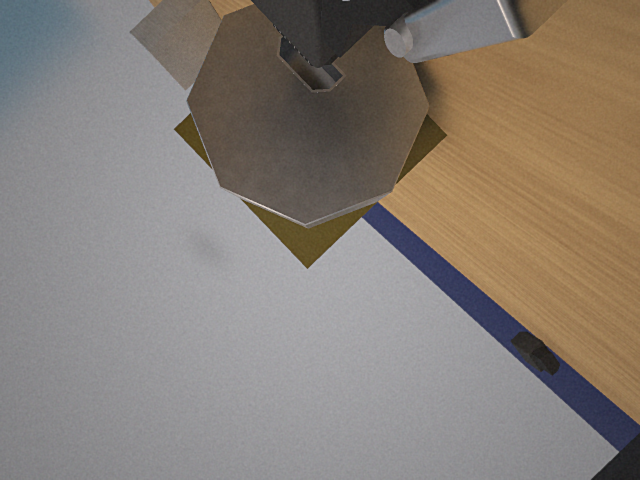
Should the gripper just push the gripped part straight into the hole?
Yes. It's lined up and straight, so guide it straight in.
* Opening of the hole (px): (307, 61)
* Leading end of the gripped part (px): (305, 34)
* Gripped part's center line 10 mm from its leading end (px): (303, 8)
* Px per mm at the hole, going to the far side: 2.9
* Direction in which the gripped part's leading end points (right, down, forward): [0.00, 0.00, 1.00]
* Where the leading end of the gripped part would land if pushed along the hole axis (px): (307, 61)
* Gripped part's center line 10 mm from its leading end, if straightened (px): (303, 8)
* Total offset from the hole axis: 0.1 mm
